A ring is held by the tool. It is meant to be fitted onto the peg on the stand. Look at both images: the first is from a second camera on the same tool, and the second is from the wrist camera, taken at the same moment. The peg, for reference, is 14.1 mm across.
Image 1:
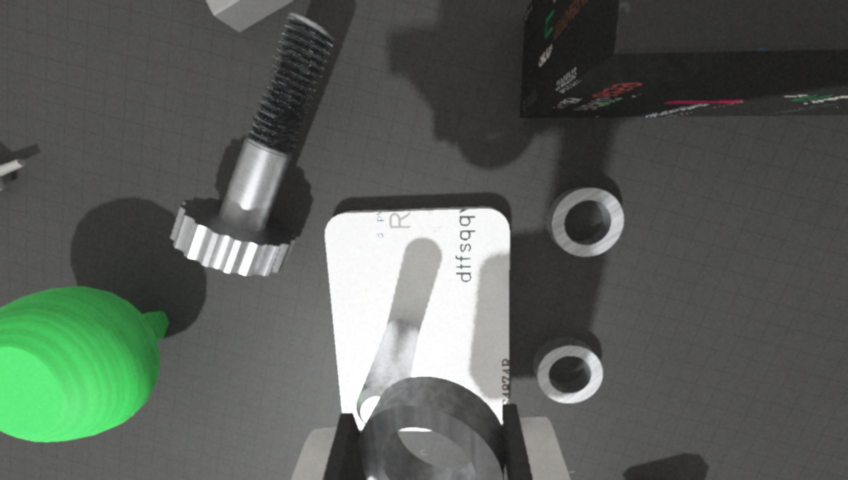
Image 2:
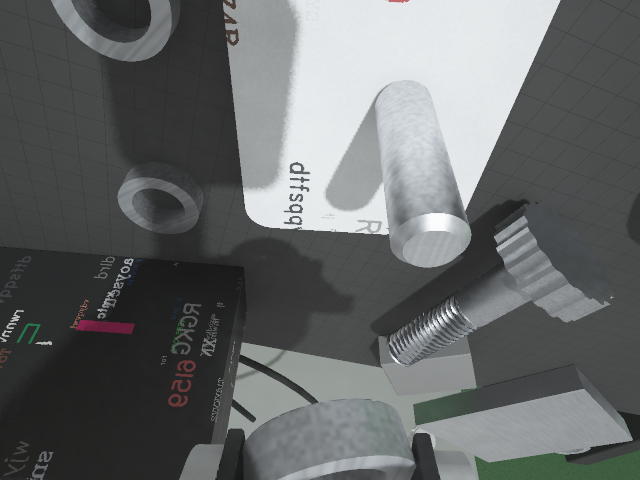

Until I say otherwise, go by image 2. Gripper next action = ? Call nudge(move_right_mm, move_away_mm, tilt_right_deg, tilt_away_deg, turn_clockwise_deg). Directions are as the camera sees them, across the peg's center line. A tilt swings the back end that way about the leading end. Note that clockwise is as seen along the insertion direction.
nudge(20.5, -12.5, -13, 3, 0)
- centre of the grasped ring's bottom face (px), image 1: (437, 432)
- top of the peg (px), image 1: (379, 413)
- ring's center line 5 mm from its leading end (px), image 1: (430, 454)
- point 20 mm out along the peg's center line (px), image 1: (362, 473)
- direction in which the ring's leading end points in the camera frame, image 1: [0.27, -0.29, 0.92]
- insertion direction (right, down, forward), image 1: [0.07, -0.20, 0.98]
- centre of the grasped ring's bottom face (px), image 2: (322, 436)
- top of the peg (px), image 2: (431, 249)
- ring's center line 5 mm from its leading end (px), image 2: (329, 469)
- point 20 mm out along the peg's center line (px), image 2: (453, 356)
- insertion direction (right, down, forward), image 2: [0.03, -0.75, 0.66]
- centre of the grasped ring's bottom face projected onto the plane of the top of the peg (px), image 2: (325, 296)
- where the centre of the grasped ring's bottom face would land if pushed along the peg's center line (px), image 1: (440, 358)
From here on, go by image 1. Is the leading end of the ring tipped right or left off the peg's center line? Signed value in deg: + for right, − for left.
11
